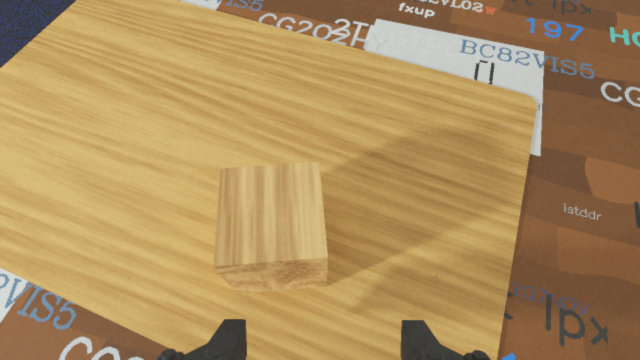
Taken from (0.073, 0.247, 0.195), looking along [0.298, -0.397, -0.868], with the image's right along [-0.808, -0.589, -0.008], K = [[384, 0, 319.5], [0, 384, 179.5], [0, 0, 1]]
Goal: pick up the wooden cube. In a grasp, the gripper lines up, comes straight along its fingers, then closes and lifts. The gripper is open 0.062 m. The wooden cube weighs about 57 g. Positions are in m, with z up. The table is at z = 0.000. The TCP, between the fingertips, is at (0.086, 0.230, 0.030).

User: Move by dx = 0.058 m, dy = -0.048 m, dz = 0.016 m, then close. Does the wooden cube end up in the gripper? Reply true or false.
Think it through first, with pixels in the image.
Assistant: Open fingertips: (214, 163) and (348, 163)
Their height above the table: 0.046 m
Way in: clear.
The fingers overlap it by 0.007 m from their tips.
Width at the pads: 0.045 m
Once gripped, the pads press on it head-on.
Weight: about 57 g
Center of mass: (275, 230)
The pads can hold that.
Answer: true
